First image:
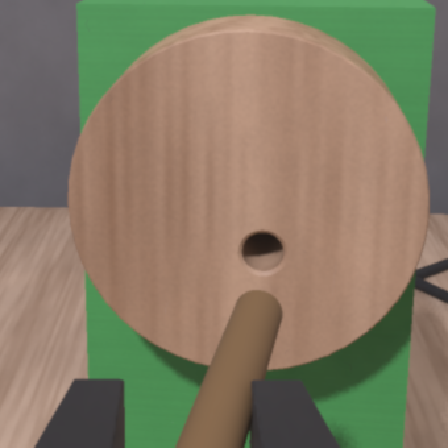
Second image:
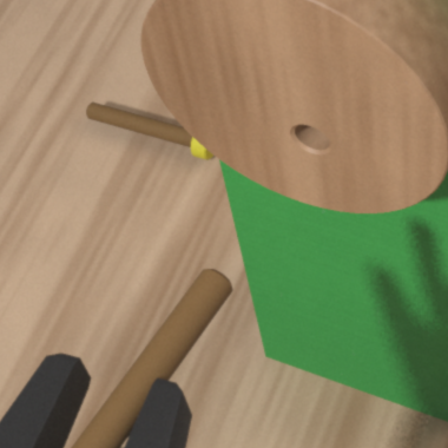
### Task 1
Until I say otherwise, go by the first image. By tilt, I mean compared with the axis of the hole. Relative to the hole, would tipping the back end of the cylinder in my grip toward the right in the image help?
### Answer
Yes
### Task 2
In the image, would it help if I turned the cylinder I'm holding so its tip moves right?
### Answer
No
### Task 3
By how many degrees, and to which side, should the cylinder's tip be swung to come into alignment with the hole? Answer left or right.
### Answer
7 degrees, left
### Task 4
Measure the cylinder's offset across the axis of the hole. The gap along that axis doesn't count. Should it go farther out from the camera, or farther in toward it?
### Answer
Farther out from the camera, 7.8 mm.
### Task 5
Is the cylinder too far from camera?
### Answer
No
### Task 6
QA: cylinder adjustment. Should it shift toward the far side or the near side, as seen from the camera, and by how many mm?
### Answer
Far side, 7.8 mm
